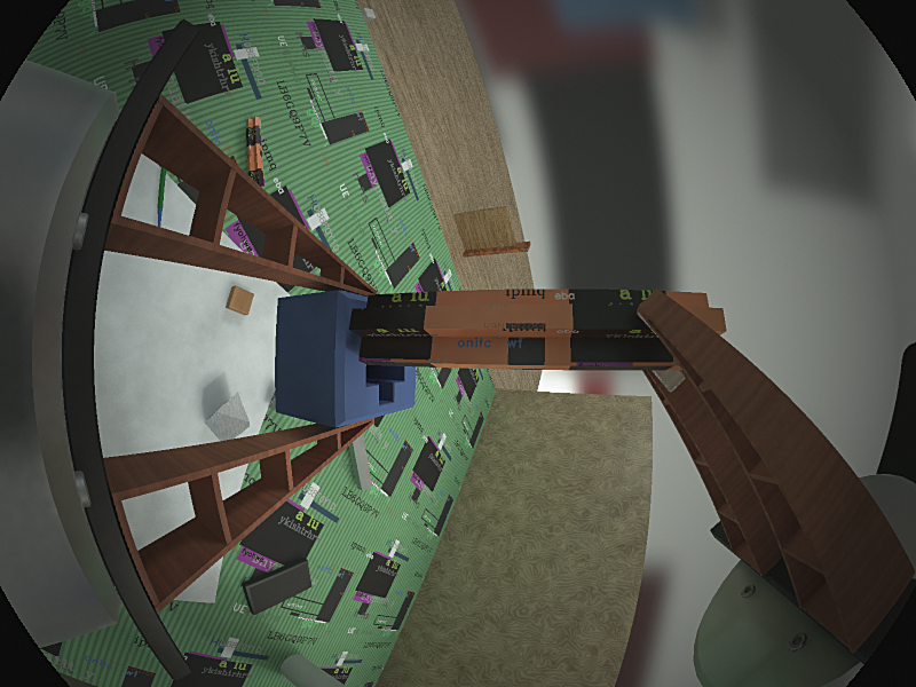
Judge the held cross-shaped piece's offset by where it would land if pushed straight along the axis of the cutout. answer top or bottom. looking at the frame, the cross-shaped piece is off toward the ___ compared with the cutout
top

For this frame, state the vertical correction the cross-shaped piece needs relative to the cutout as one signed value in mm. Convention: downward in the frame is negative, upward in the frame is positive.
-11.9 mm

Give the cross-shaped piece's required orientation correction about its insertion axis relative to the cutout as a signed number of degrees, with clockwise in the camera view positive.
-13°

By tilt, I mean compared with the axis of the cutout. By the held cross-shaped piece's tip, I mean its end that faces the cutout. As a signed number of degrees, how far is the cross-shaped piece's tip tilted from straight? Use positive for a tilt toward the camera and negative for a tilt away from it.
+8°

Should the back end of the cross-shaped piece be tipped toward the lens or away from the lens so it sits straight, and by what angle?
Toward the lens, 8°

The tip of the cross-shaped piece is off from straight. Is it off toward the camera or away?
toward

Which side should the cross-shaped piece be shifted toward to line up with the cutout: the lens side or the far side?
the far side

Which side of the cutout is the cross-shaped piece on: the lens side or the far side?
the lens side
